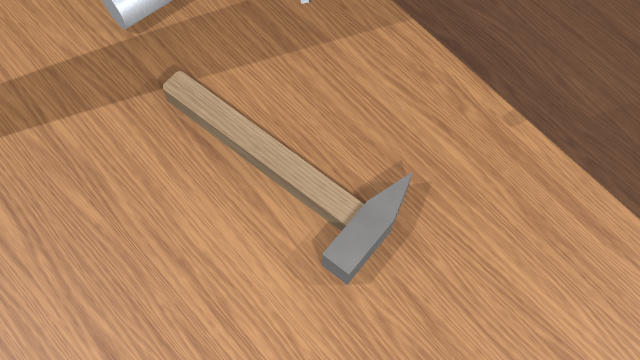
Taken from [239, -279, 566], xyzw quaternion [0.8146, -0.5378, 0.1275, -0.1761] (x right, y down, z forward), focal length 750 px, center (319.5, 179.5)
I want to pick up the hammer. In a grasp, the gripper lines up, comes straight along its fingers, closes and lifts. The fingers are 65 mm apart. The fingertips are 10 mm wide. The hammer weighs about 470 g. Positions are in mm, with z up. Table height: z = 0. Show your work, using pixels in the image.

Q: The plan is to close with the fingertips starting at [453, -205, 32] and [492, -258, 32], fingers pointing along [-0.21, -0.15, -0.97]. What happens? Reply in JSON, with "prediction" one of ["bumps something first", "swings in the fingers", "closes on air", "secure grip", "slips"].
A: Open fingertips: [327, 208] and [408, 191]
Their height above the table: 32 mm
Way in: clear.
Between the pads: nothing. They close 5 mm short of it.
Answer: {"prediction": "closes on air"}
